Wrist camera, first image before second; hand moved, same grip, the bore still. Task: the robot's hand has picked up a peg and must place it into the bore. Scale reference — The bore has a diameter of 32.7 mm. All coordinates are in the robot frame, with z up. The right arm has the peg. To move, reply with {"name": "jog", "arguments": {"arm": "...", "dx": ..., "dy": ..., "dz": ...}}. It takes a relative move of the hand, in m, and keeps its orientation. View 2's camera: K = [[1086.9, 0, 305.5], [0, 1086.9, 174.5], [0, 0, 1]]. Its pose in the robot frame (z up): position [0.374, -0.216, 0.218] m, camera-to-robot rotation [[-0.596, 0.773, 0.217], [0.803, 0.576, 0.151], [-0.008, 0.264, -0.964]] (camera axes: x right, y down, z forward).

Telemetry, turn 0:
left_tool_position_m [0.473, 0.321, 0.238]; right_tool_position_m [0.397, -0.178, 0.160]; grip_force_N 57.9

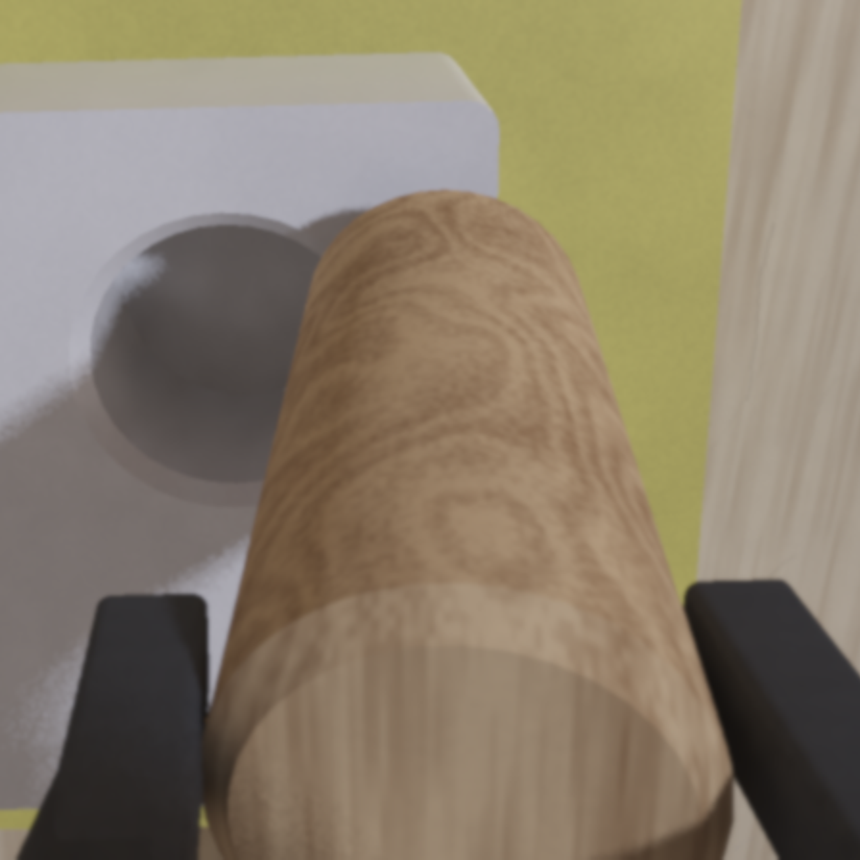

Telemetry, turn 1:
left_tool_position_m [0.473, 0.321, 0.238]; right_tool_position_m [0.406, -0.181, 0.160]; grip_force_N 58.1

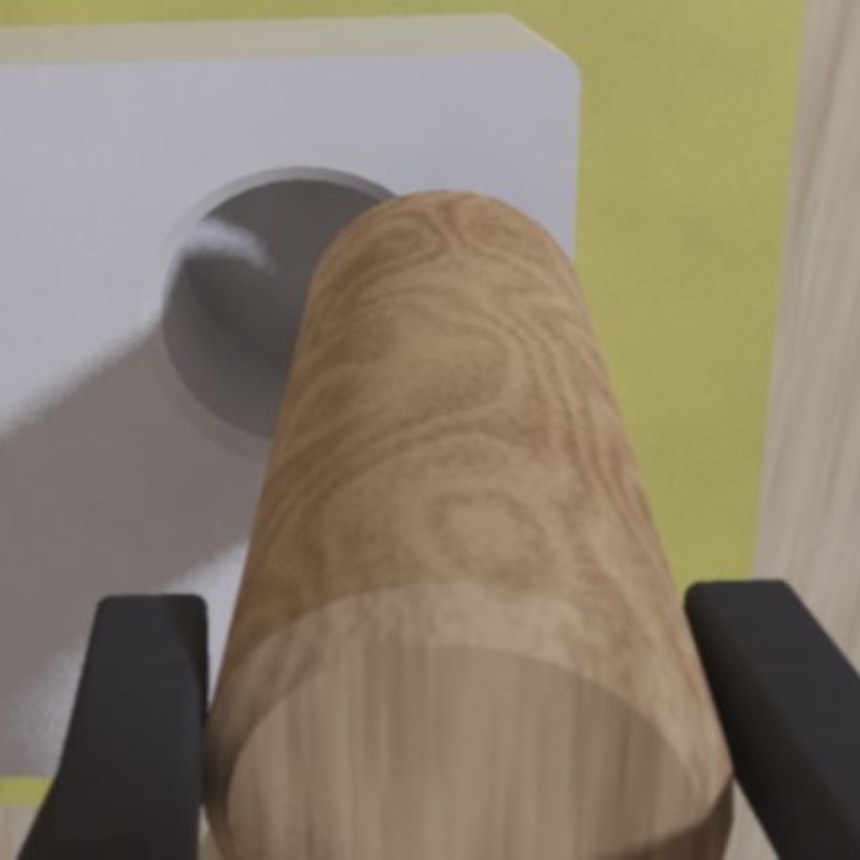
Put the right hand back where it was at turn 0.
{"name": "jog", "arguments": {"arm": "right", "dx": -0.009, "dy": 0.003, "dz": 0.000}}

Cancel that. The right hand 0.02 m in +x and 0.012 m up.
{"name": "jog", "arguments": {"arm": "right", "dx": 0.020, "dy": 0.000, "dz": 0.012}}

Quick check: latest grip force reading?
58.1 N
